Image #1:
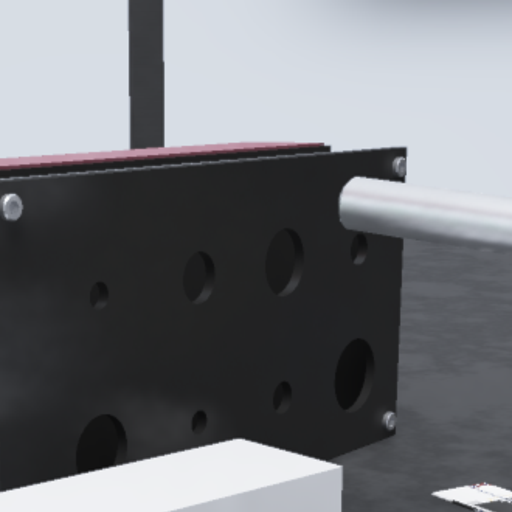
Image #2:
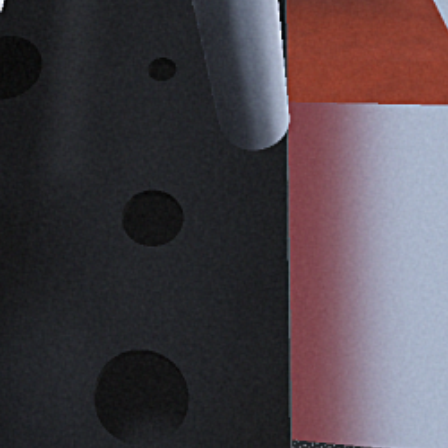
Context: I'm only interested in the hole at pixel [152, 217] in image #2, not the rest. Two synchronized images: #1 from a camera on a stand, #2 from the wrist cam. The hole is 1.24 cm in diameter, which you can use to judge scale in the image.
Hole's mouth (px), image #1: (199, 277)
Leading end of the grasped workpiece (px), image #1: (348, 202)
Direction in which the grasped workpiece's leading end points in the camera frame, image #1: [-0.76, -0.24, 0.60]
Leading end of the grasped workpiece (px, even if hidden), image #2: (254, 122)
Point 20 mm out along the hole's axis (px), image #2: (145, 171)
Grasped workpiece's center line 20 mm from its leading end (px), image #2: (244, 58)
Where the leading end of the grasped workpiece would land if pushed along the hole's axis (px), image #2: (250, 226)
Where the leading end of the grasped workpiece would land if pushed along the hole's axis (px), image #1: (201, 195)
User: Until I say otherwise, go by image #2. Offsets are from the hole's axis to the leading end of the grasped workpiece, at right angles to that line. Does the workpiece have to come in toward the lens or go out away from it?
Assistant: out
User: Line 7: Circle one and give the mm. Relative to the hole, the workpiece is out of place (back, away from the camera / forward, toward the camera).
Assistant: Forward, toward the camera, 2.5 mm
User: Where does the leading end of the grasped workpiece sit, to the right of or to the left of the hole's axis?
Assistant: Right
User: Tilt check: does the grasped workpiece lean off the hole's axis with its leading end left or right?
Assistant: Right
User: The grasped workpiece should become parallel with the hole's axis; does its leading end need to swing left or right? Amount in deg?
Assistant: Left, 5°
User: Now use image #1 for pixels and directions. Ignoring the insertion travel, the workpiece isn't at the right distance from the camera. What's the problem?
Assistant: It's too close to the camera.
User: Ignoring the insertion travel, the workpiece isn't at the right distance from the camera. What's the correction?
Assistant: Move it farther from the camera.
